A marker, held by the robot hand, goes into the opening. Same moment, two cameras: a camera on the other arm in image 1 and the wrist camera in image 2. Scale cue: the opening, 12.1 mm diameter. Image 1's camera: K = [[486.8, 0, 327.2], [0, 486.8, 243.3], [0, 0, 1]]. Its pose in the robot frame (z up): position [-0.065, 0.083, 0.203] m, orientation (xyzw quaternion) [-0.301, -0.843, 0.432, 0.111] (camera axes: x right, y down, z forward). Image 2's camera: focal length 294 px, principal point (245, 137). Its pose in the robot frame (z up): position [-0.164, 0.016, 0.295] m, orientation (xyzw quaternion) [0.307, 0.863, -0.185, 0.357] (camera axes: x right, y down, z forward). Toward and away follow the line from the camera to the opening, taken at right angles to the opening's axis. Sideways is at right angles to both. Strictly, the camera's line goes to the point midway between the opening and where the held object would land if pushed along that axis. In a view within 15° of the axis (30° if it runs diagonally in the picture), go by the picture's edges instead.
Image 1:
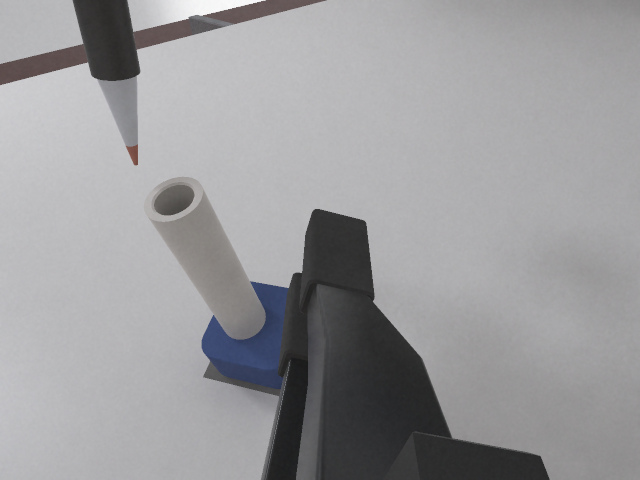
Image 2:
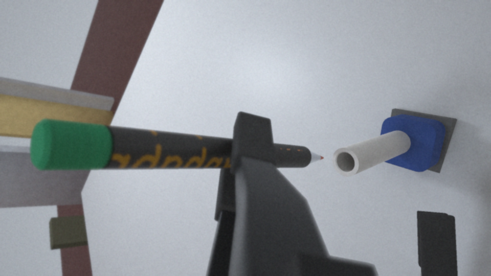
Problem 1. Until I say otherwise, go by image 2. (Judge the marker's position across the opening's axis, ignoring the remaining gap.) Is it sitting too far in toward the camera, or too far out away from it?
Too far out away from it
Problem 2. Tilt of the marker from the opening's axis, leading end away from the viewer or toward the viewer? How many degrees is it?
15° away
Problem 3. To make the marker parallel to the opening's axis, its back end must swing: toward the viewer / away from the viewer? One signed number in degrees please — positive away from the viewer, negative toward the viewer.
15
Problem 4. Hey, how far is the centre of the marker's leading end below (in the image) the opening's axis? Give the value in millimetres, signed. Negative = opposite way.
-6.8
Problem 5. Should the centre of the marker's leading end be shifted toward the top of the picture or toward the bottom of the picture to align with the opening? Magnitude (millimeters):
6.8 mm down
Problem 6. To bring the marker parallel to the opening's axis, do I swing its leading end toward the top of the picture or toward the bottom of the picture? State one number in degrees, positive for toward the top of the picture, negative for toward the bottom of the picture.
8
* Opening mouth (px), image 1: (173, 198)
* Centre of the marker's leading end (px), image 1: (136, 164)
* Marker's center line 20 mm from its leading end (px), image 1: (121, 96)
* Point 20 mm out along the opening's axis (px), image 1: (142, 145)
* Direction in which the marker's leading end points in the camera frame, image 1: [-0.06, 0.77, 0.63]
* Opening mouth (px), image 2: (344, 162)
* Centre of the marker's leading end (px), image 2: (322, 157)
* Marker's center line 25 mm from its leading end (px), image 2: (302, 156)
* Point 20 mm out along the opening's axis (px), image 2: (325, 169)
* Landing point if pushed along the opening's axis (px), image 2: (332, 154)
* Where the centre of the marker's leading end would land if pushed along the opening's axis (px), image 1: (151, 189)
